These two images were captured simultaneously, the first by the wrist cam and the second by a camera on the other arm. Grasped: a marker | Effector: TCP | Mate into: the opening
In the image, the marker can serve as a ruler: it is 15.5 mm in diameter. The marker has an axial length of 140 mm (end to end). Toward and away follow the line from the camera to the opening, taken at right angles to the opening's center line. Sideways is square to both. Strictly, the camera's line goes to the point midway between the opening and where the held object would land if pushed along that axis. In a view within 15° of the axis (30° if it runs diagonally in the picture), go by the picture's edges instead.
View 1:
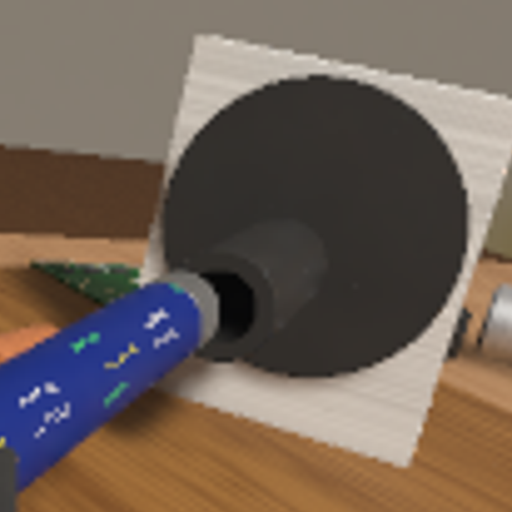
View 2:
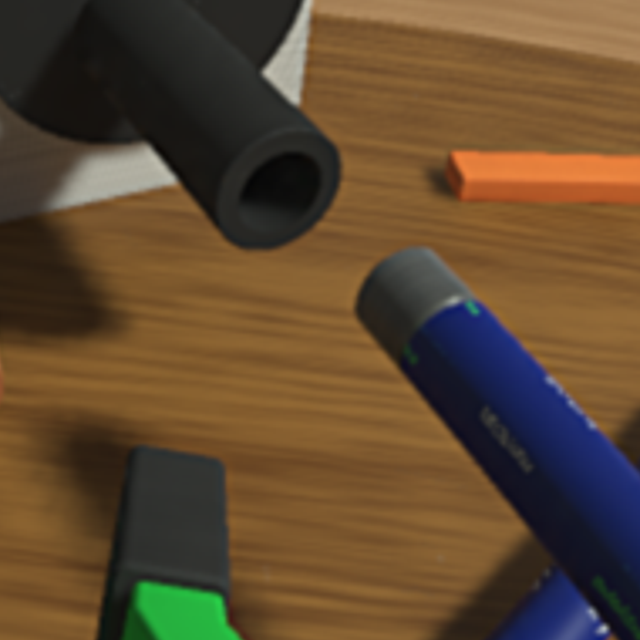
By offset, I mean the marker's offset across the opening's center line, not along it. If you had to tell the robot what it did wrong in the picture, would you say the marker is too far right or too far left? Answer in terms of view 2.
I'd say it's too far right.

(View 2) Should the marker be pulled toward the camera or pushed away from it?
pushed
